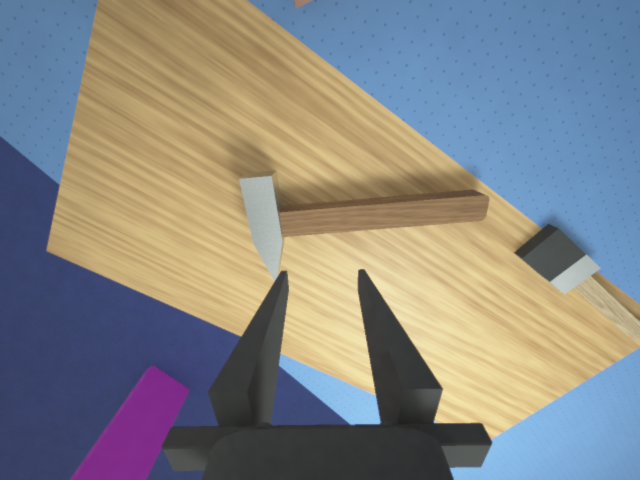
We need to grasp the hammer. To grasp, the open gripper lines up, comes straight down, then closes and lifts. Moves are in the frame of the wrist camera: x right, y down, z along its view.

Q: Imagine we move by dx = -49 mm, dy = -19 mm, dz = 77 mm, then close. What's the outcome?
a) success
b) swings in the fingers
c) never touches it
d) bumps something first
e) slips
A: a

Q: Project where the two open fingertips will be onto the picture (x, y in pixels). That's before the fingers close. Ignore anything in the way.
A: (245, 246) and (292, 245)
